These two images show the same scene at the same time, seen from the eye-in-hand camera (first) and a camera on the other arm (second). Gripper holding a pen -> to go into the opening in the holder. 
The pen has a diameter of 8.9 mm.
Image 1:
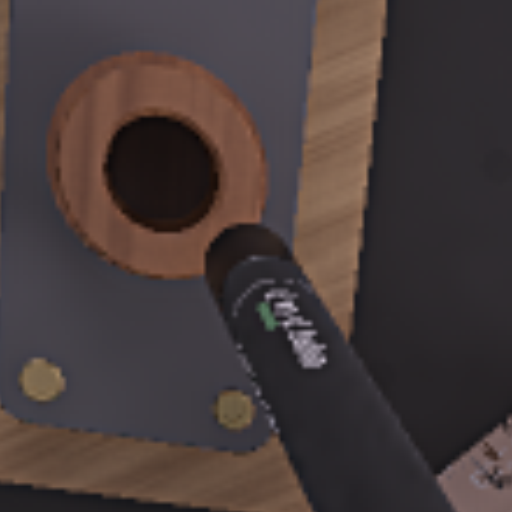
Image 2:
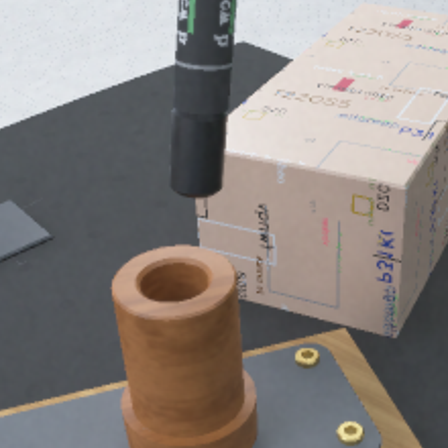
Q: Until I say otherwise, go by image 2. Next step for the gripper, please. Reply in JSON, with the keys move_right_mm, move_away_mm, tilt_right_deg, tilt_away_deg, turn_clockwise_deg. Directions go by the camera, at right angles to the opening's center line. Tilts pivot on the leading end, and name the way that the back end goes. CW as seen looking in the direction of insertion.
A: {"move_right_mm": -5.0, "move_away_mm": -9.8, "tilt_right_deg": -8, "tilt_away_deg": -8, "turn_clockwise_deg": 0}
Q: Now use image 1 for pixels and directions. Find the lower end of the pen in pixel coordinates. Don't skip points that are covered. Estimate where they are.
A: (248, 266)
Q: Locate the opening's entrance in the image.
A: (161, 175)
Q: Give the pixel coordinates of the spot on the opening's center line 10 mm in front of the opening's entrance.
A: (162, 177)
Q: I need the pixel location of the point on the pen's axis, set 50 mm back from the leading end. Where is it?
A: (338, 432)
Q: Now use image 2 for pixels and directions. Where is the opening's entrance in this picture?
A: (173, 279)
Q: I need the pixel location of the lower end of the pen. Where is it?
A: (195, 190)
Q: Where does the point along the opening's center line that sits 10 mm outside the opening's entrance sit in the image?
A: (167, 226)
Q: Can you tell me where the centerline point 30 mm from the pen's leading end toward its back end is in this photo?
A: (207, 10)
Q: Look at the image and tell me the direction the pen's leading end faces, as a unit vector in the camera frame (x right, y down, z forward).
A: [-0.09, 0.85, 0.52]
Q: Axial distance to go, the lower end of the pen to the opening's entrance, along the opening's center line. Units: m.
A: 0.0104 m
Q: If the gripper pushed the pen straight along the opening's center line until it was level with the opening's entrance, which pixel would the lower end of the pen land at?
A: (200, 243)
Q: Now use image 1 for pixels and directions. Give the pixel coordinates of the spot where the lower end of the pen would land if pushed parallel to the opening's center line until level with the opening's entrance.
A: (242, 259)
